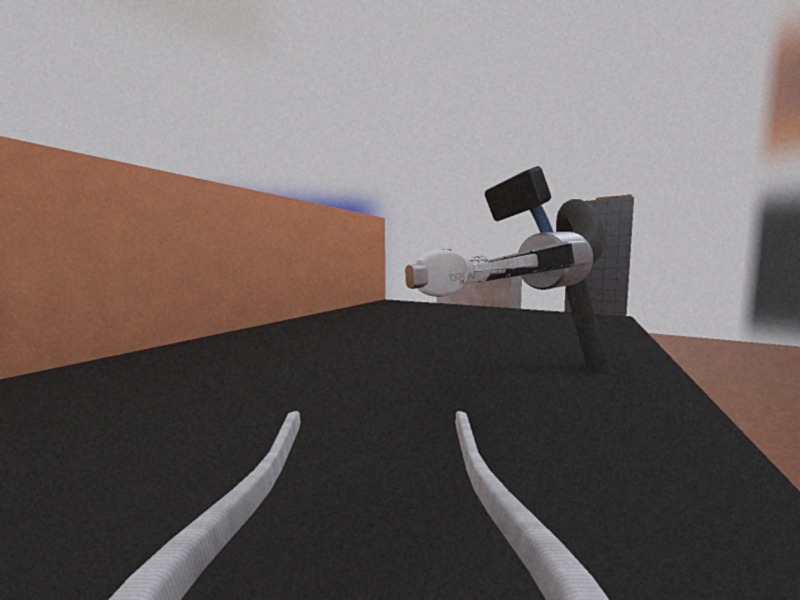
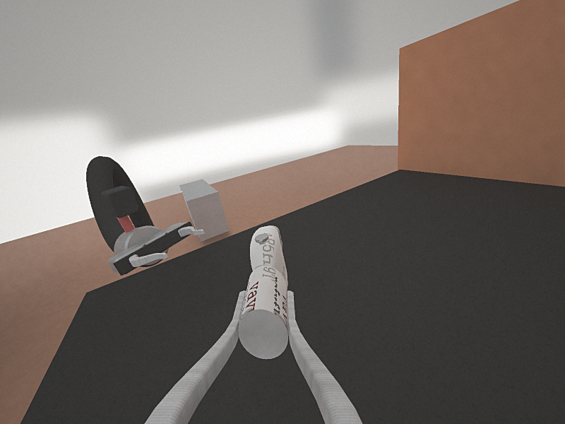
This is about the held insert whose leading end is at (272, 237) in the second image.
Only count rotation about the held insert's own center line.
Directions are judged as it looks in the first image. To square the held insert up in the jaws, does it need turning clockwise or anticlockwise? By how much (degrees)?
11° anticlockwise
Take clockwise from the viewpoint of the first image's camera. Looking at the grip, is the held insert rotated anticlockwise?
no
